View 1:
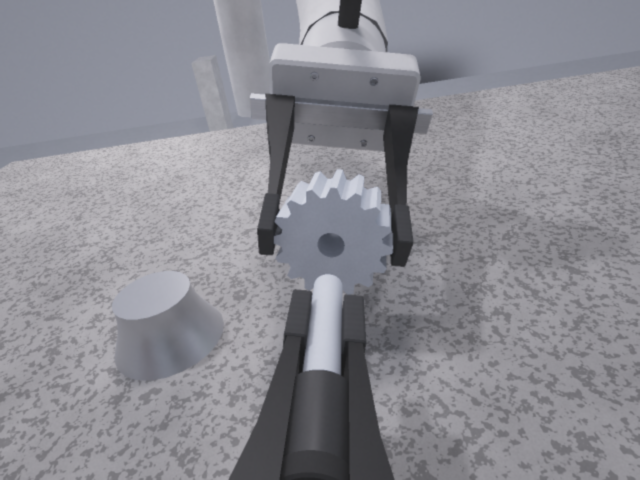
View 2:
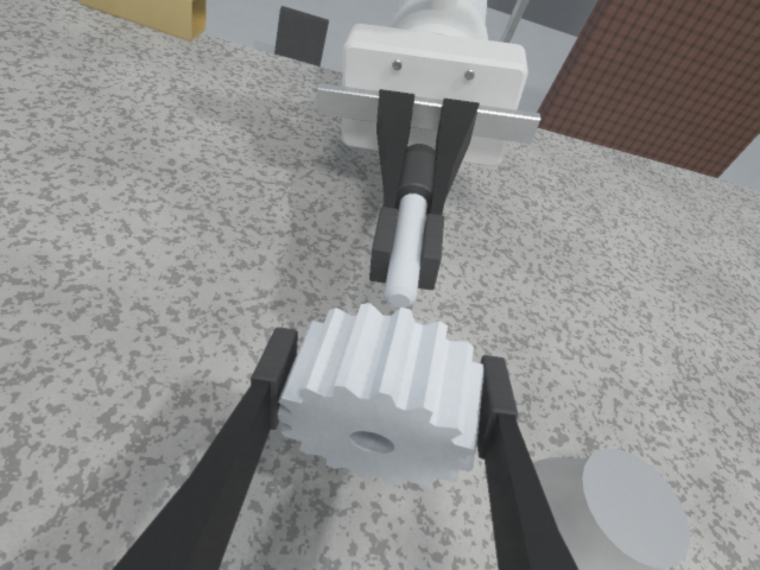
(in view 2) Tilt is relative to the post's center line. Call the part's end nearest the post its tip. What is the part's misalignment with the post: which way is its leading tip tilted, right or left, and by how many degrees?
Right, 5 degrees
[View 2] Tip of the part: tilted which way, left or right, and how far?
5° to the right
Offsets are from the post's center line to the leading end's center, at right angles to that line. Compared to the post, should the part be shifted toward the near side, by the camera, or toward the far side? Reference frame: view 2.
Toward the far side, 2.6 mm.
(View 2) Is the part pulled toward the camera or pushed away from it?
pulled
